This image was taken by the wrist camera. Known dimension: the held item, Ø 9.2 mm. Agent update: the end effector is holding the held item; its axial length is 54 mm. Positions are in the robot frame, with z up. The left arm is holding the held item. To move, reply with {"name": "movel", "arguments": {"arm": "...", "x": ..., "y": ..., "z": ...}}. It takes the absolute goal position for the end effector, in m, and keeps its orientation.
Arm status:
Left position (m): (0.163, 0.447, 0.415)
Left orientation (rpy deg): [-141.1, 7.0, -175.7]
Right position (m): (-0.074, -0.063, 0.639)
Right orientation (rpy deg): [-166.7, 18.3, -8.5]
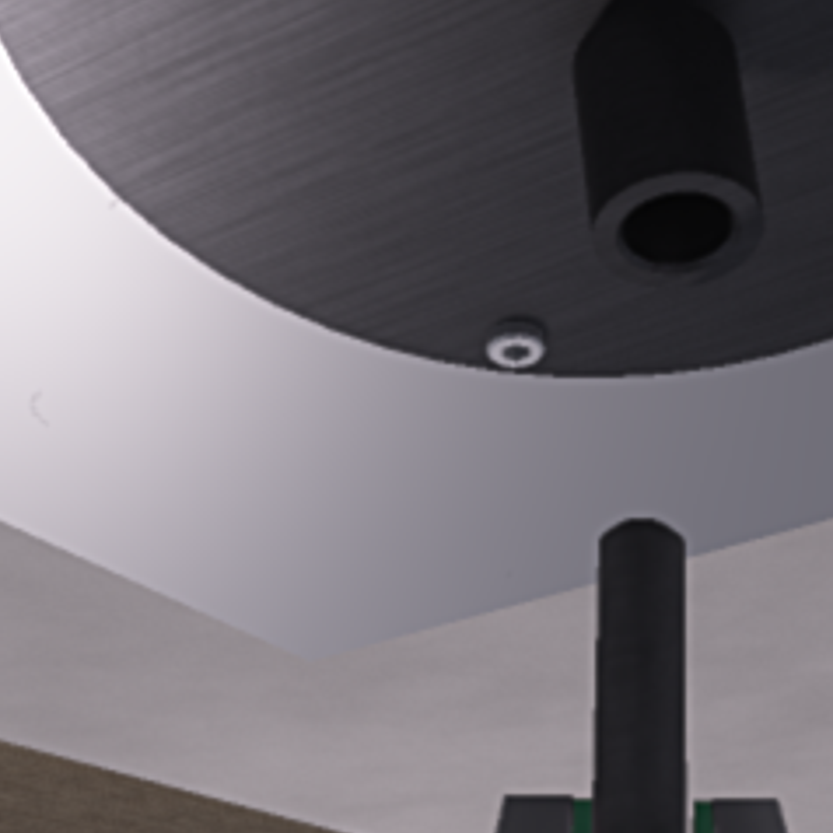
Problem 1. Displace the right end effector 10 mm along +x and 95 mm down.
{"name": "movel", "arguments": {"arm": "right", "x": -0.064, "y": -0.063, "z": 0.544}}

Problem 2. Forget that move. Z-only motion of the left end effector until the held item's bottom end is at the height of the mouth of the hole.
{"name": "movel", "arguments": {"arm": "left", "x": 0.163, "y": 0.447, "z": 0.400}}
